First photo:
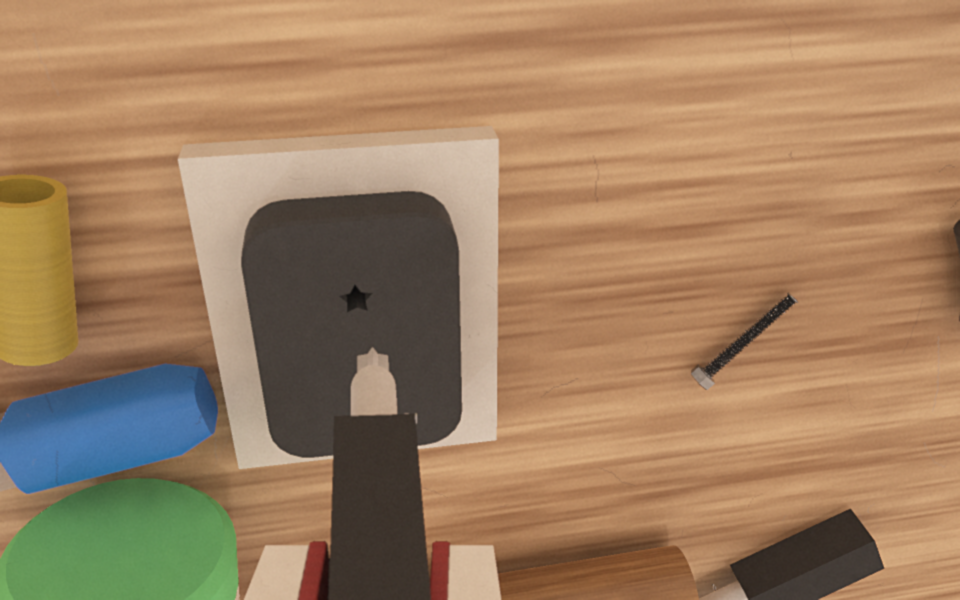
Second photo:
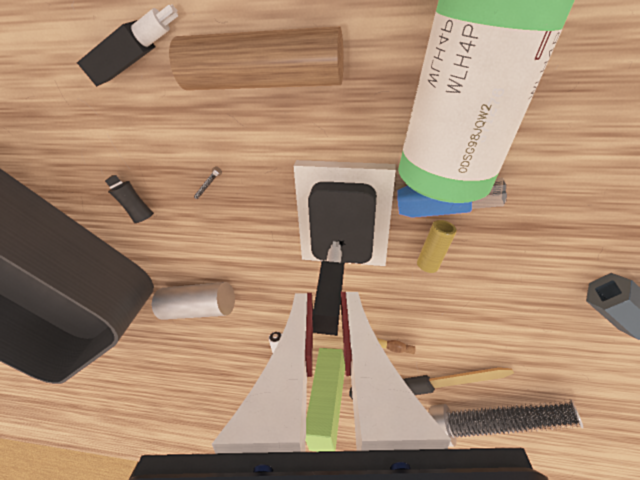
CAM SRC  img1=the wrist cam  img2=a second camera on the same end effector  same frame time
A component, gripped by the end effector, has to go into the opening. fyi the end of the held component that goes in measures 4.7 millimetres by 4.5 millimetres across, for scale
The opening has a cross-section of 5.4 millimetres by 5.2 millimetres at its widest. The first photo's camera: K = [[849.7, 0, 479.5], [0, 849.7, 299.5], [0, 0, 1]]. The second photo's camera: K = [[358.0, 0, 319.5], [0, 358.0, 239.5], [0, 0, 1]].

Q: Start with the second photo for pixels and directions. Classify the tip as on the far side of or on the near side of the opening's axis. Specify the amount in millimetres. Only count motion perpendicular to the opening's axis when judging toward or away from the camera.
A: near side, 5.8 mm
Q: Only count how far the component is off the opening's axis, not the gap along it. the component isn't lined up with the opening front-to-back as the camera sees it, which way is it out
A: forward, toward the camera
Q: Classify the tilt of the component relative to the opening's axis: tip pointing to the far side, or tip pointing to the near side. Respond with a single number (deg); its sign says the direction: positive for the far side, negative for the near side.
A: +2
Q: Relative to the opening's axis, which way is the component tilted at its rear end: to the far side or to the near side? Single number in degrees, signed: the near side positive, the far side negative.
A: +2
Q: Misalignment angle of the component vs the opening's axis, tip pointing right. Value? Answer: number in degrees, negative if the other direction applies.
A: -2
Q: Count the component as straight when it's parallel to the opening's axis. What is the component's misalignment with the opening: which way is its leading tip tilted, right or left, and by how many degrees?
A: Left, 2 degrees
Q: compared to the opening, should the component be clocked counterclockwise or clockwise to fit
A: counterclockwise
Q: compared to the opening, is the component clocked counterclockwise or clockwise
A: clockwise
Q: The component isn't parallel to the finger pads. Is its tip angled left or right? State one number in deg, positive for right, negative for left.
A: +7
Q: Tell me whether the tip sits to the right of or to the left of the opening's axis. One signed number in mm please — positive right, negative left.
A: -2.6
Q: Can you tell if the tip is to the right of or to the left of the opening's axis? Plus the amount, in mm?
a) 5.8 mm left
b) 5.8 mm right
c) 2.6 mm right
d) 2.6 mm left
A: d
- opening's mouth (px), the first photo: (356, 299)
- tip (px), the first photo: (372, 359)
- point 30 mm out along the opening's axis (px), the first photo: (365, 414)
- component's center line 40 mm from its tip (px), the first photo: (378, 560)
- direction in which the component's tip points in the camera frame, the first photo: [-0.12, -0.53, 0.84]
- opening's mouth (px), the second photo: (341, 243)
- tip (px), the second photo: (336, 244)
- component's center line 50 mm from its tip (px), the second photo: (325, 320)
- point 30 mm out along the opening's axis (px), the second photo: (334, 283)
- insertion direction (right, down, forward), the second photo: [0.16, -0.62, 0.77]
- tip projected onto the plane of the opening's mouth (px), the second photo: (338, 234)
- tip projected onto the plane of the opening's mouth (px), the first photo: (369, 330)
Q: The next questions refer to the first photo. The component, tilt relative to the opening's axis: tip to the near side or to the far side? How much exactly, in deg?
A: near side, 2°
